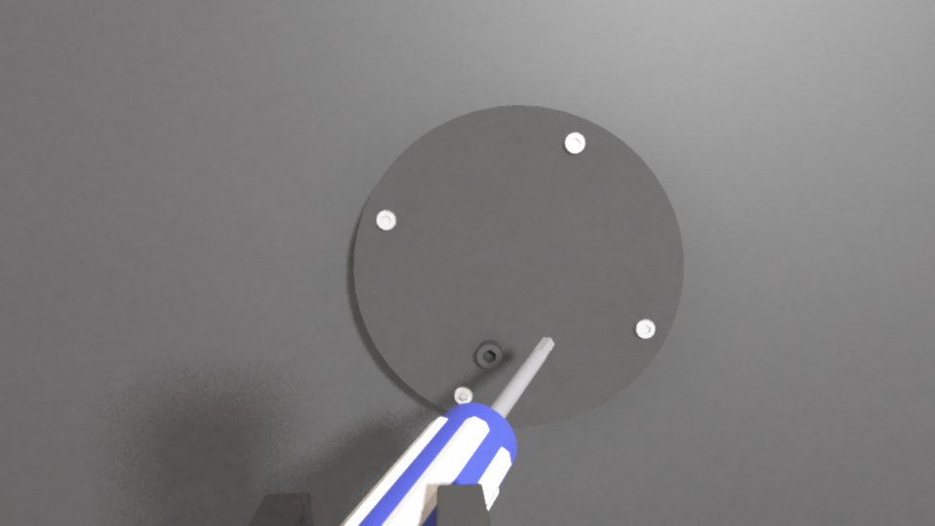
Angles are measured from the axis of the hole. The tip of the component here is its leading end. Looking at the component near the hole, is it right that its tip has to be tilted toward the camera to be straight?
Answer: No
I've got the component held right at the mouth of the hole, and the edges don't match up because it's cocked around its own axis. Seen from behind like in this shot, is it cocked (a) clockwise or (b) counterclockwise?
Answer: a
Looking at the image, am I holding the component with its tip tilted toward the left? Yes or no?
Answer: No
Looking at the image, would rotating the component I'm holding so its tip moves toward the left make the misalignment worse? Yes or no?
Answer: No
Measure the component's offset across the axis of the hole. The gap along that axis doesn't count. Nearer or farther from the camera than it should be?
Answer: nearer
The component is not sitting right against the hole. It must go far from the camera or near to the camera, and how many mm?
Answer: Far from the camera, by 14.2 mm.
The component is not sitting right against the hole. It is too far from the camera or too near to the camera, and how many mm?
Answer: Too near to the camera, by 14.2 mm.
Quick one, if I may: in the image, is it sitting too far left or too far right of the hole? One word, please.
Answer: right
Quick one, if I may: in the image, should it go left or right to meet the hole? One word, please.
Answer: left
